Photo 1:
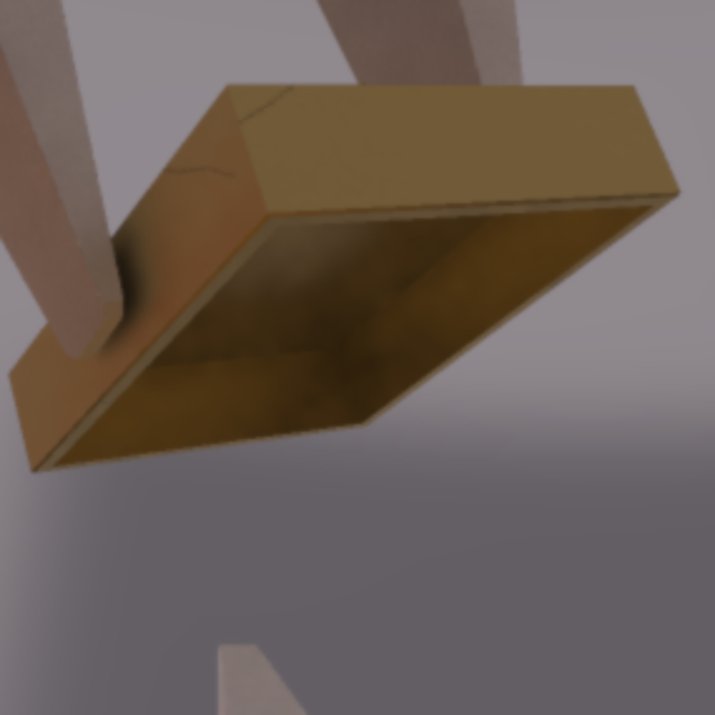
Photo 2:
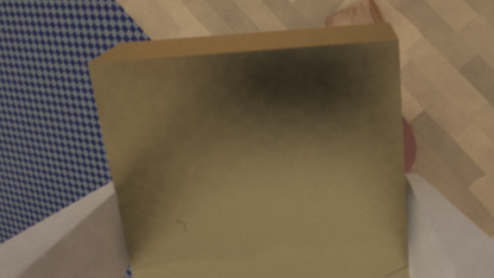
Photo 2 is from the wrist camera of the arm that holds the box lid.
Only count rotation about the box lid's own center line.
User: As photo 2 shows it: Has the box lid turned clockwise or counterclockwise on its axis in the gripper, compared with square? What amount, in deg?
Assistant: counterclockwise, 4°
